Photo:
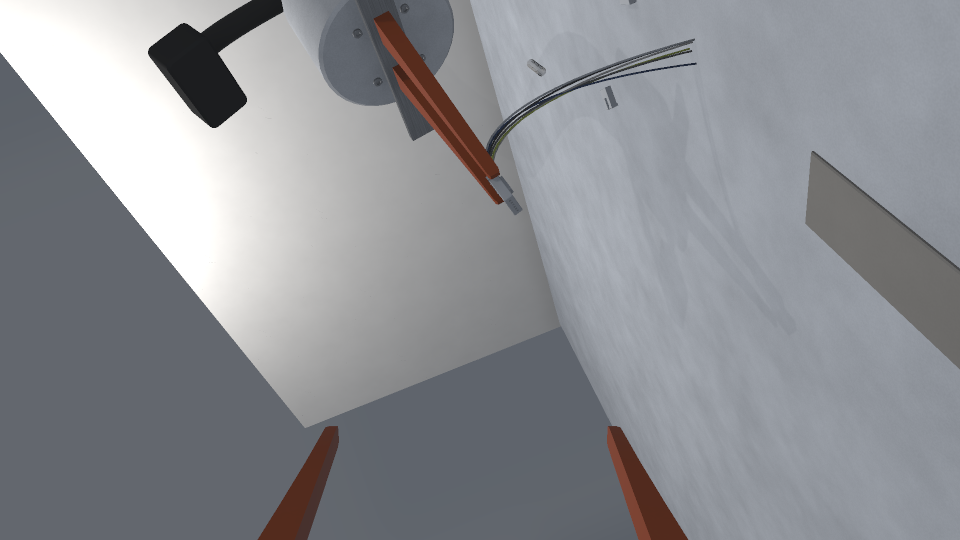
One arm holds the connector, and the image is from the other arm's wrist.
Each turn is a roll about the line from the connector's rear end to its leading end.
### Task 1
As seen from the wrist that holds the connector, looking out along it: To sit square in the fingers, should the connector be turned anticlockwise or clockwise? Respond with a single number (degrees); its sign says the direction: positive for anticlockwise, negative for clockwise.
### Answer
13
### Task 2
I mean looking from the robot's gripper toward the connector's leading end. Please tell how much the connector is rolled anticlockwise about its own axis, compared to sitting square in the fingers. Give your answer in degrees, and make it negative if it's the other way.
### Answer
-13
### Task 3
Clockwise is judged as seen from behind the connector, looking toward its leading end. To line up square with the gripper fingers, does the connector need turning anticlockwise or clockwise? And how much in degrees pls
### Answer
Anticlockwise, 13 deg
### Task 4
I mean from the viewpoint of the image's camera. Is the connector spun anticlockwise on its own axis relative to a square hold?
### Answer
Yes
